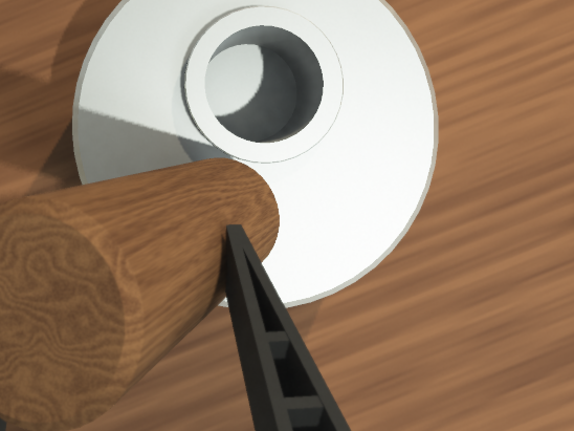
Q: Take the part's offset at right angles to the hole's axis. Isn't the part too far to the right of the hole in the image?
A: No
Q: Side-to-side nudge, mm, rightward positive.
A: 12.5 mm
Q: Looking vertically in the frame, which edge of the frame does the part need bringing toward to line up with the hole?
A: The top edge
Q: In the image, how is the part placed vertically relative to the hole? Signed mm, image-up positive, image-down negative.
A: -35.0 mm
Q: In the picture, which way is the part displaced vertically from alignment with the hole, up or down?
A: Down
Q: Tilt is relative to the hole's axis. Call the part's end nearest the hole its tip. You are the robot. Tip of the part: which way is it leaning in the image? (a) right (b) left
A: a
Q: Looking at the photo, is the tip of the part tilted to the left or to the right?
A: To the right.
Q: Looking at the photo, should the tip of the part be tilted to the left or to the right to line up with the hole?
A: To the left.
